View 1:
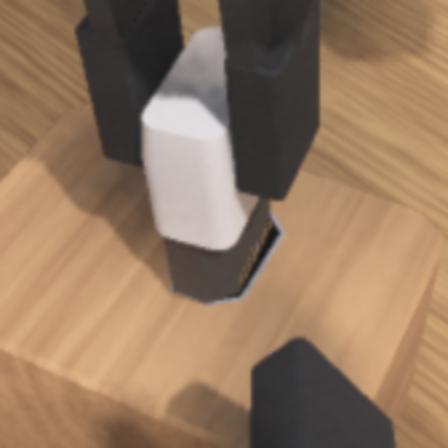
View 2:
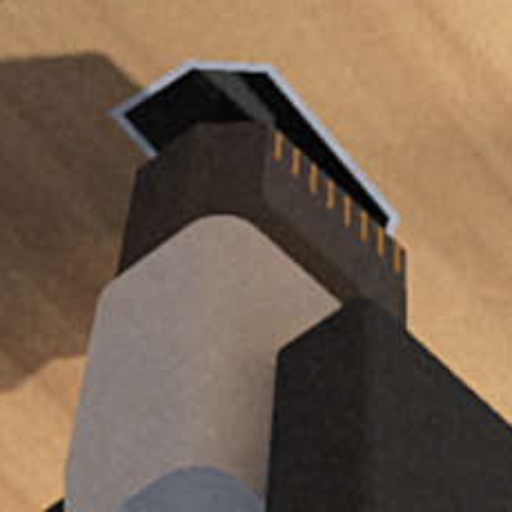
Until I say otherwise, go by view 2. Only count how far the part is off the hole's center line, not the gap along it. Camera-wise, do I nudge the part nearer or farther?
nearer

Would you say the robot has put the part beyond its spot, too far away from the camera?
Yes

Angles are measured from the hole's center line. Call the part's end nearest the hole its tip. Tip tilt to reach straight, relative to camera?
4° away from the camera.

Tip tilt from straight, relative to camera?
4° toward the camera.

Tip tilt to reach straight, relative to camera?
4° away from the camera.

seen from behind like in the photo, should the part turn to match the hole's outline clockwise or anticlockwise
clockwise

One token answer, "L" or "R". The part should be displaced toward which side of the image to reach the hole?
L

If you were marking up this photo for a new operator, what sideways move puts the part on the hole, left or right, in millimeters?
Left, 1.5 mm

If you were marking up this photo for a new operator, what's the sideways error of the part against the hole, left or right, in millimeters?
Right, 1.5 mm
